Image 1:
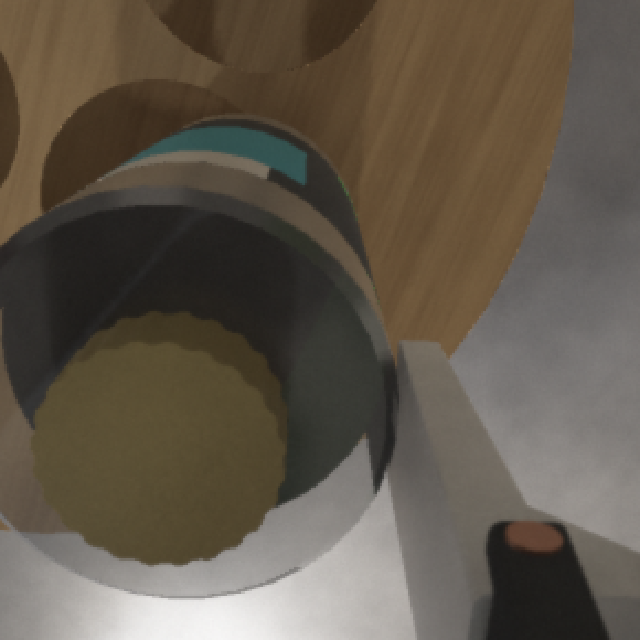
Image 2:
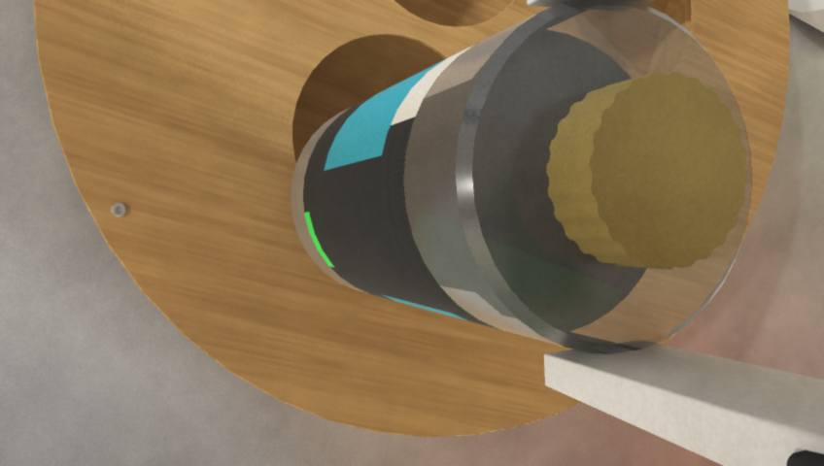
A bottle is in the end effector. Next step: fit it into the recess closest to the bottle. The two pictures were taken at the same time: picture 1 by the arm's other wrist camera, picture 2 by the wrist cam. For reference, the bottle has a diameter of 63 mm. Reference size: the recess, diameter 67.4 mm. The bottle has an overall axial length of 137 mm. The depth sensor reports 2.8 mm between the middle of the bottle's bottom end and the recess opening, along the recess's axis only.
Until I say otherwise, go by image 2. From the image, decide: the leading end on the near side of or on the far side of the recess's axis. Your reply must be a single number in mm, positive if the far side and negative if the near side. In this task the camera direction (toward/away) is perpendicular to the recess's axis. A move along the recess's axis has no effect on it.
-4.1

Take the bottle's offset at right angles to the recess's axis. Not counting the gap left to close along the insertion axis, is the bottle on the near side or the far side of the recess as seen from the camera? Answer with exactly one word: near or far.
near

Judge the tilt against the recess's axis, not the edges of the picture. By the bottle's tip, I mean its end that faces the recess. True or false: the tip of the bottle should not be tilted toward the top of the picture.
False

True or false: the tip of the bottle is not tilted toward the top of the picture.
True

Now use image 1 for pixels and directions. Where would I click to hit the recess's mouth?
(167, 210)

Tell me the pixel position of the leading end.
(243, 232)

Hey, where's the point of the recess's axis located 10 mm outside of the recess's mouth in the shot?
(164, 217)

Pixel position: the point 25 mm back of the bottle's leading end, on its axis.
(235, 253)

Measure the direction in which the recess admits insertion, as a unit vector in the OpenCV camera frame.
[-0.12, -0.40, 0.91]

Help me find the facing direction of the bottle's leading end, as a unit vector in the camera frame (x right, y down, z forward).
[-0.05, -0.39, 0.92]

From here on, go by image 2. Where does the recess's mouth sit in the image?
(391, 136)

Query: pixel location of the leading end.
(383, 198)

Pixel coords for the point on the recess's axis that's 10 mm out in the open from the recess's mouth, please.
(402, 135)

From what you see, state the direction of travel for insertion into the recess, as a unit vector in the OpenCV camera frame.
[-0.37, -0.08, 0.93]

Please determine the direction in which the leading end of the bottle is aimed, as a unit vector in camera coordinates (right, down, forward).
[-0.37, -0.01, 0.93]

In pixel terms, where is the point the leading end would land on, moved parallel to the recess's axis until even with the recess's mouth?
(380, 198)

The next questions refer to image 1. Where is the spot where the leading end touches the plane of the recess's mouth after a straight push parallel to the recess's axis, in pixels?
(243, 230)

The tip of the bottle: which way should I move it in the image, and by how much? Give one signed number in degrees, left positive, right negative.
4°

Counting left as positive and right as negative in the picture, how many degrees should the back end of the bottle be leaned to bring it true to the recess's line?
-4°

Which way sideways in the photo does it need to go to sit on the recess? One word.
left

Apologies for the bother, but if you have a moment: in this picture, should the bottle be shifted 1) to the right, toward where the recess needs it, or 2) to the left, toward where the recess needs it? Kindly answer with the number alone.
2
